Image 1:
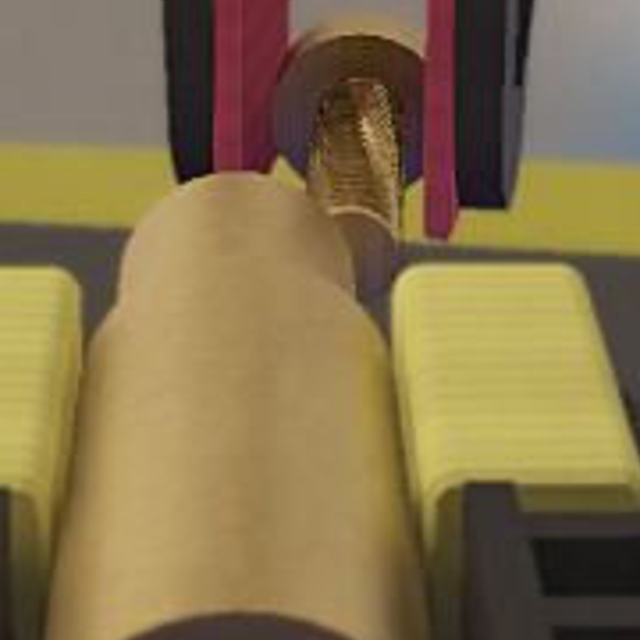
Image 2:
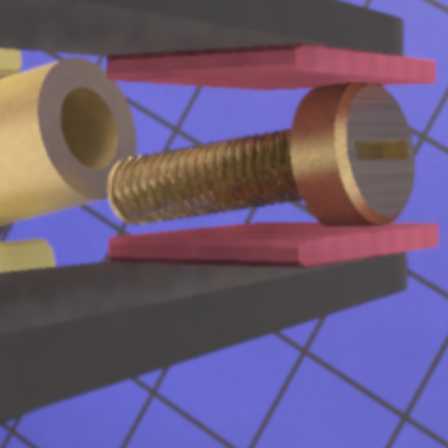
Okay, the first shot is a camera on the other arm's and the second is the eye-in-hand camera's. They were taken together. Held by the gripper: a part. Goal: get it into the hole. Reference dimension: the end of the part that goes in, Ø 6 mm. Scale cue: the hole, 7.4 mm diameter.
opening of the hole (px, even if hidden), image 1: (237, 281)
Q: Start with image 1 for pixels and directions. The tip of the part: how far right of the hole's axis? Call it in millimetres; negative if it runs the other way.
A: 6
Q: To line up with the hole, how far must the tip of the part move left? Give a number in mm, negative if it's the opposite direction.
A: 6
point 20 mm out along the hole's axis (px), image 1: (237, 158)
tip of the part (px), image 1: (350, 255)
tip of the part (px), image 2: (129, 191)
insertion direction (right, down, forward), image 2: [-0.87, 0.22, 0.44]
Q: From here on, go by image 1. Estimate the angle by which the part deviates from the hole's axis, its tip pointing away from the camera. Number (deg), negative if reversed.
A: 3
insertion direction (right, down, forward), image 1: [0.05, 0.27, -0.96]
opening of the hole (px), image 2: (89, 128)
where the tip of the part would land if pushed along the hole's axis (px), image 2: (100, 199)
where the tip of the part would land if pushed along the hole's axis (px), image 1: (352, 277)
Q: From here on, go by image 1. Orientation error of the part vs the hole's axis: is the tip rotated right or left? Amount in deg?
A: left, 4°
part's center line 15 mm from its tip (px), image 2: (271, 168)
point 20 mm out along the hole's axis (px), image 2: (279, 74)
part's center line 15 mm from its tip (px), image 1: (357, 153)
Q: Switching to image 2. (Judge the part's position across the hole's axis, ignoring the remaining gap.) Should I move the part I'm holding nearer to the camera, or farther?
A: I should move it farther.
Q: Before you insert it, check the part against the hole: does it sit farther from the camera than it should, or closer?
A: Closer
